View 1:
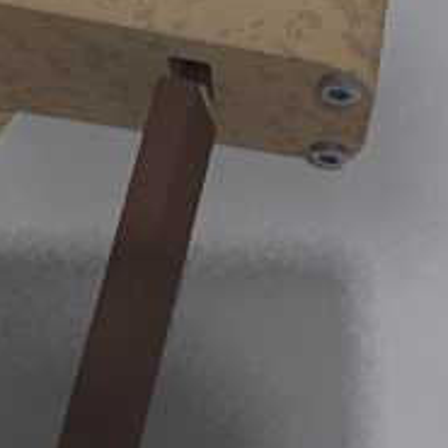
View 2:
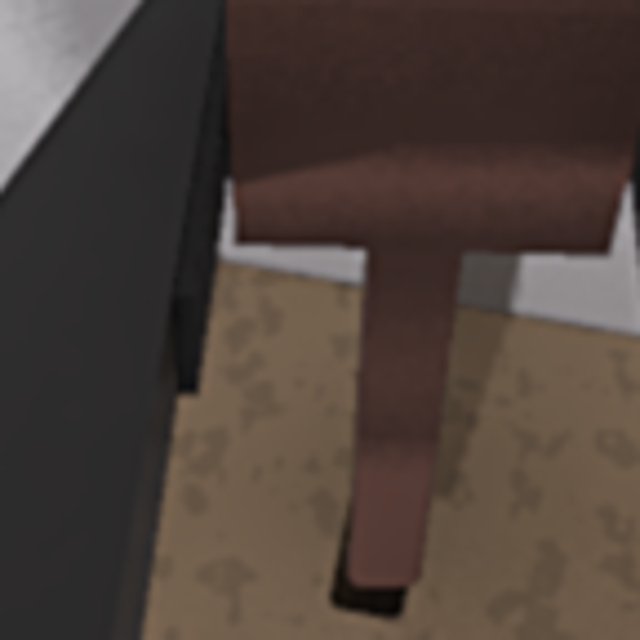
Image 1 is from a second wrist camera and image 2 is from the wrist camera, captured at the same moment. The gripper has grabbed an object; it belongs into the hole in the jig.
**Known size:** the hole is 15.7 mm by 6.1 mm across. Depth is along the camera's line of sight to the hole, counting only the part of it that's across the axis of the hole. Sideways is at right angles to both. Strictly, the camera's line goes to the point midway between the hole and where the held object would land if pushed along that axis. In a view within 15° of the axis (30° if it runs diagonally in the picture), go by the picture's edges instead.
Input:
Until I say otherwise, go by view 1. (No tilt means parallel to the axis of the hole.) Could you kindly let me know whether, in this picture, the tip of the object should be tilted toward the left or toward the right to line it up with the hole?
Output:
The tip should be tilted toward the left.
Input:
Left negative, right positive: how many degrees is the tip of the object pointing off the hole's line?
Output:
2°
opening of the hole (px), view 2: (384, 515)
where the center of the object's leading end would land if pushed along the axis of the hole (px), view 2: (387, 501)
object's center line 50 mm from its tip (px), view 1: (107, 417)
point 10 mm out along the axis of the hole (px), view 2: (384, 461)
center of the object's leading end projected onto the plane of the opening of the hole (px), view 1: (192, 89)
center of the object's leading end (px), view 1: (189, 104)
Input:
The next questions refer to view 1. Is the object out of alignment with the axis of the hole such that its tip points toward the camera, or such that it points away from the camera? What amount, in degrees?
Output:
away, 1°
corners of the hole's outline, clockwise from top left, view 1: (167, 55), (210, 63), (214, 113), (174, 106)
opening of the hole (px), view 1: (191, 85)
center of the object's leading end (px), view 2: (387, 487)
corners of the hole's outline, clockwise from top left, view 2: (367, 414), (438, 428), (402, 623), (326, 607)
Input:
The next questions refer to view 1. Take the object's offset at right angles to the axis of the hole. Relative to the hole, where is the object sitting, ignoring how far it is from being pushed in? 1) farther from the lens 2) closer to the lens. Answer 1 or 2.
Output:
1
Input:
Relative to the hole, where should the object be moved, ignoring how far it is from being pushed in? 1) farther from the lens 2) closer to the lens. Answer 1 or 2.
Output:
2
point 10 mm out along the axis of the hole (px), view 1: (180, 143)
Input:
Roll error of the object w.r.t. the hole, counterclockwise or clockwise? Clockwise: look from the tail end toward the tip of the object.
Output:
counterclockwise
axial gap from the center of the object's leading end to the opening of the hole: 3 mm
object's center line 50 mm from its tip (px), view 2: (415, 176)
